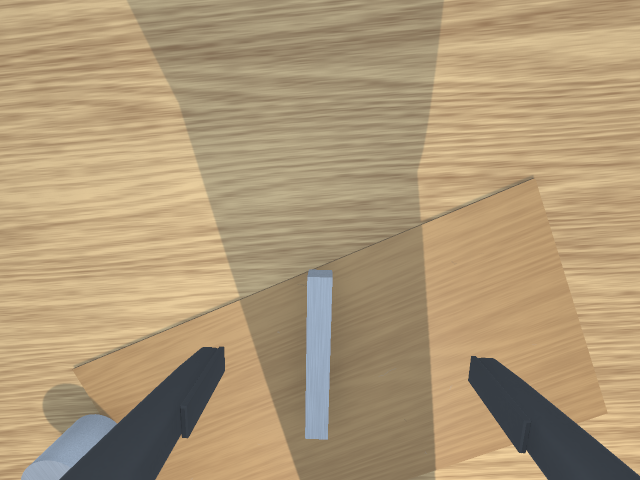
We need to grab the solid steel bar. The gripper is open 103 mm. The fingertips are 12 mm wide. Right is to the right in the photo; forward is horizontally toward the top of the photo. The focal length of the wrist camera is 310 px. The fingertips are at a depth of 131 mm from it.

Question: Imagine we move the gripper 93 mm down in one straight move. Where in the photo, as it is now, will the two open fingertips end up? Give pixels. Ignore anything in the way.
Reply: (267, 286) and (410, 291)

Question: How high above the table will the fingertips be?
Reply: 13 mm

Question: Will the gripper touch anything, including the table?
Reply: No

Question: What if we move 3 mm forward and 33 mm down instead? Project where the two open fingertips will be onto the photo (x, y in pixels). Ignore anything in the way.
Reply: (245, 318) and (440, 325)

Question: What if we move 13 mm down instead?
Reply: (234, 342) and (456, 351)

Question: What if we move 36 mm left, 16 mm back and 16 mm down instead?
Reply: (164, 368) and (374, 377)

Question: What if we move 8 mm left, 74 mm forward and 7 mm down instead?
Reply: (201, 182) and (457, 189)

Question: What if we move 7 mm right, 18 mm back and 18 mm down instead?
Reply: (253, 371) and (464, 379)

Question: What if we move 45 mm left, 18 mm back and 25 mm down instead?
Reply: (157, 361) and (356, 369)
